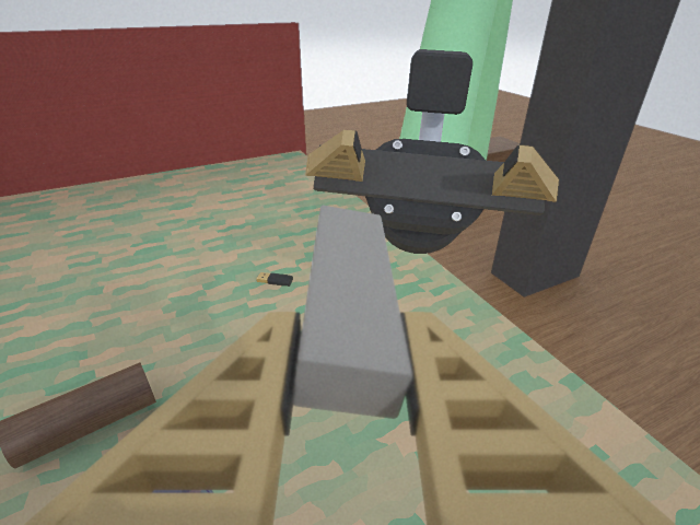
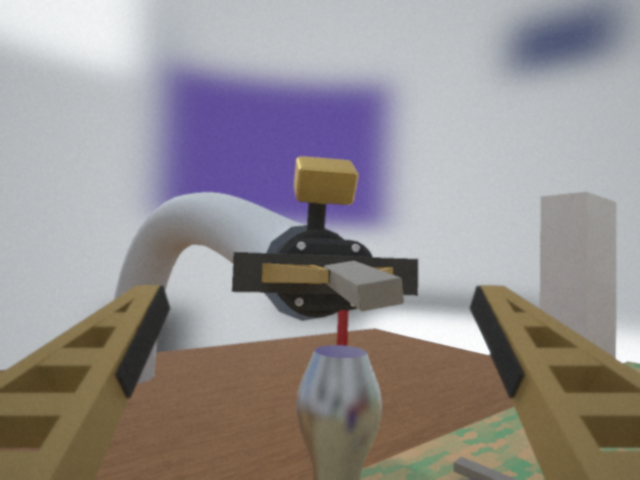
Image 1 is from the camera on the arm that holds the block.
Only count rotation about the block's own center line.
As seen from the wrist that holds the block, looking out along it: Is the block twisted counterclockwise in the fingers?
No
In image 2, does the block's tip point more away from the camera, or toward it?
Toward
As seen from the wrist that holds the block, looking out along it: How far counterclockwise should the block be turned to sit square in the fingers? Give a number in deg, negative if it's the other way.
11
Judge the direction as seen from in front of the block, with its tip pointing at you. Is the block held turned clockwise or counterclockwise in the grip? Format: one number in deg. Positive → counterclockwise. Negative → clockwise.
11
